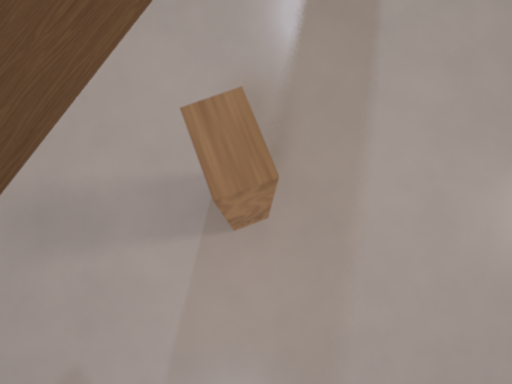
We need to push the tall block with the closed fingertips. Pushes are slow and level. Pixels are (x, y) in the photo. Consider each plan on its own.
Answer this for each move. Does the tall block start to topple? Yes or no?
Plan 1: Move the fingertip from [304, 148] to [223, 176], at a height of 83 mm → Yes
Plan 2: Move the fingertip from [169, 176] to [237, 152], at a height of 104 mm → Yes
